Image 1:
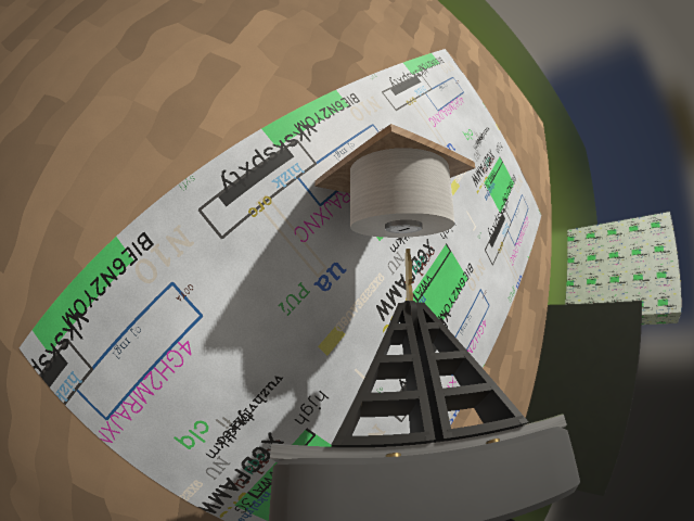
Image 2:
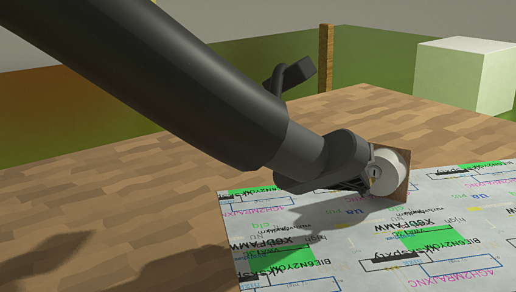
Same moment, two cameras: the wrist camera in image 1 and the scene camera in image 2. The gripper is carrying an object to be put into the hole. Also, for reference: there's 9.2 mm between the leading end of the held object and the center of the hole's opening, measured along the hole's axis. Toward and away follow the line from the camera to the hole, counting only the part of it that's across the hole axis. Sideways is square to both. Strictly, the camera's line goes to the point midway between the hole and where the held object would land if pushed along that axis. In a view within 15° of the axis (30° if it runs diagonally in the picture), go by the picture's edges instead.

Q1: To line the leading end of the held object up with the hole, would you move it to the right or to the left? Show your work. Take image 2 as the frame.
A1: Tip at x=374, y=177, hole at x=374, y=172
Gap along the axis ≈ 9.2 mm
Pushed straight in, it lands at x=377, y=174
Its miss has a component of 3.4 px to the right
Scale that way ≈ 0.82 px/mm
Offset = 3.4 / 0.82 = 4.1 mm
So: Left
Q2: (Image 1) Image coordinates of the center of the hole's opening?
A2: x=403, y=229
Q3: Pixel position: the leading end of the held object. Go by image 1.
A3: x=407, y=248
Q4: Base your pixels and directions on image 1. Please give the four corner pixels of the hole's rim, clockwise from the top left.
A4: x=397, y=230, x=407, y=227, x=410, y=228, x=400, y=231
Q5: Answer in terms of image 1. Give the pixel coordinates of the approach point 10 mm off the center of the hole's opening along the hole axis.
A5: x=404, y=249
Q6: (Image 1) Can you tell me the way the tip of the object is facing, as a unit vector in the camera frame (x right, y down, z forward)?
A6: [-0.01, -0.99, 0.13]
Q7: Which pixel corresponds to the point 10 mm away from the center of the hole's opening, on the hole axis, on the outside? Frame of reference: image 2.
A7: x=371, y=175
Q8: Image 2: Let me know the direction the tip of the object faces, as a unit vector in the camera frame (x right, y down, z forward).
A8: [0.55, -0.31, 0.77]
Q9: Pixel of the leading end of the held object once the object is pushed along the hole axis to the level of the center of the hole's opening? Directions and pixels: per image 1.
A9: x=407, y=231
